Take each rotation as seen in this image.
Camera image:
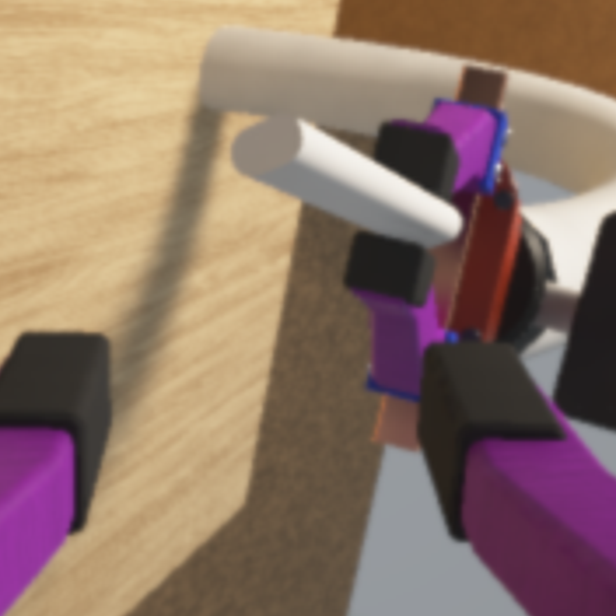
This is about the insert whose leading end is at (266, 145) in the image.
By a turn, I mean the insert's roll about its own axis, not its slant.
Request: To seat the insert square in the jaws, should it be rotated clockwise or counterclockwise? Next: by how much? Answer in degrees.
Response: clockwise, 31 degrees

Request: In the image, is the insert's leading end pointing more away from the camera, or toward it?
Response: toward

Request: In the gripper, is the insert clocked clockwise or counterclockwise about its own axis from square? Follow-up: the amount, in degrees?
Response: counterclockwise, 31 degrees
